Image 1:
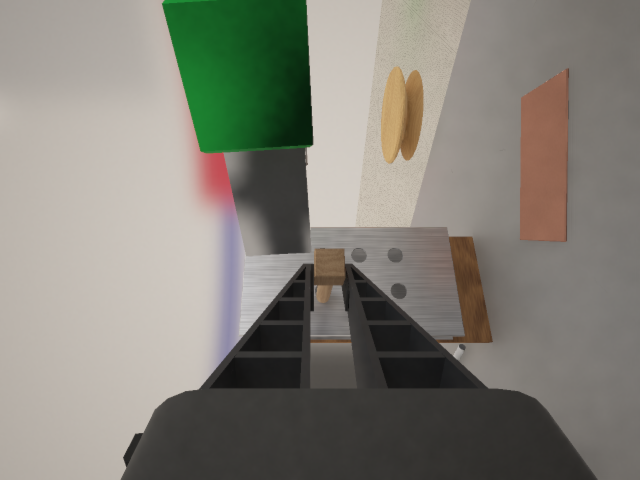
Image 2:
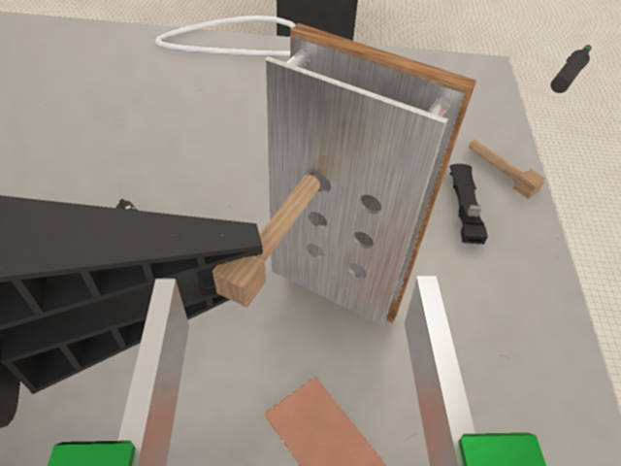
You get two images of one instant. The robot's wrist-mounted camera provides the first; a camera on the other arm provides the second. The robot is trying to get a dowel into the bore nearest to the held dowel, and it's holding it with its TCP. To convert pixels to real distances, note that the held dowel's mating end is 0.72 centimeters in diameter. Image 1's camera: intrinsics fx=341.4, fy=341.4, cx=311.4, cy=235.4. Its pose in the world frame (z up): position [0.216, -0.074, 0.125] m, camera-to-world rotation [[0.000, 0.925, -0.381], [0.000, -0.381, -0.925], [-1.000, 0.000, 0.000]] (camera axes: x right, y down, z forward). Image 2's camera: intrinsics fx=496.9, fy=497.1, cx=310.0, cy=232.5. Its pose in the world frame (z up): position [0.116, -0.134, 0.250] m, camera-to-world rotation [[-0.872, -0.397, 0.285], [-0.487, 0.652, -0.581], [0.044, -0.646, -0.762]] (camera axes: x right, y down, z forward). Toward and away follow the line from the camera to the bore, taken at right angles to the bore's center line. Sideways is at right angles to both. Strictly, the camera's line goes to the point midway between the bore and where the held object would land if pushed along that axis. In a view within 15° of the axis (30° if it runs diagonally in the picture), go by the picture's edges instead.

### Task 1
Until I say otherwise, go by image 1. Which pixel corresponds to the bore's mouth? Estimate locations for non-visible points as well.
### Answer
(323, 291)
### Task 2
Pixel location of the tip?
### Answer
(322, 296)
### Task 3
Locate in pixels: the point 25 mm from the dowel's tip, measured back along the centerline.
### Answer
(325, 283)
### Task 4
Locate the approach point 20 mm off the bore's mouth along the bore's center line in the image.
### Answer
(324, 281)
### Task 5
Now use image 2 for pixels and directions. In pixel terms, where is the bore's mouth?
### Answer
(320, 183)
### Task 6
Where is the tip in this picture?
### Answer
(311, 182)
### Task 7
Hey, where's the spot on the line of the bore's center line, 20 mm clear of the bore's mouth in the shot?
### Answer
(294, 217)
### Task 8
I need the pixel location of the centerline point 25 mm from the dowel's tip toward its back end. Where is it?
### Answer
(278, 226)
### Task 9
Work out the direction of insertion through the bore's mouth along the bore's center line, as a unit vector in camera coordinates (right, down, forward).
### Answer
[0.49, -0.65, 0.58]
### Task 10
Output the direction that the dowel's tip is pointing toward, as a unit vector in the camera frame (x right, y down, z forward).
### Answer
[0.47, -0.67, 0.57]
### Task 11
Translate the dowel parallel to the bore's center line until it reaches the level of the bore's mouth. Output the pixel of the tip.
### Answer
(313, 180)
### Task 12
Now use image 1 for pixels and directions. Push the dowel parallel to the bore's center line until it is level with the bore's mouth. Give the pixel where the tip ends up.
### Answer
(322, 296)
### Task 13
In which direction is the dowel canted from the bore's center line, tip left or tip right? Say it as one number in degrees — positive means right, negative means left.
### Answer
-1.1
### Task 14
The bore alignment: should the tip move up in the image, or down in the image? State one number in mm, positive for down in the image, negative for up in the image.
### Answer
-3.2
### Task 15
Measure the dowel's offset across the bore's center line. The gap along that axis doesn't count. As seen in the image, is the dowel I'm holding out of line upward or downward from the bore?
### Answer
downward
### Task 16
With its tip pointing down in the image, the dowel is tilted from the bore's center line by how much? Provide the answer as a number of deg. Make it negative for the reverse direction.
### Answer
1.3
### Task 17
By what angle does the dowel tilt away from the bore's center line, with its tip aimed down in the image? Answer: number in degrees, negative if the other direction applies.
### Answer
1.3
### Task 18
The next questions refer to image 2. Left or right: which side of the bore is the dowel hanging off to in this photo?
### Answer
left
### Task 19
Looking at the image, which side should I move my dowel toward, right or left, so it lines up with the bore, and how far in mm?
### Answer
Right, 3.0 mm
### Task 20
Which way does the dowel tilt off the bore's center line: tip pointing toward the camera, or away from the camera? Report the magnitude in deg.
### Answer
0.5 degrees toward
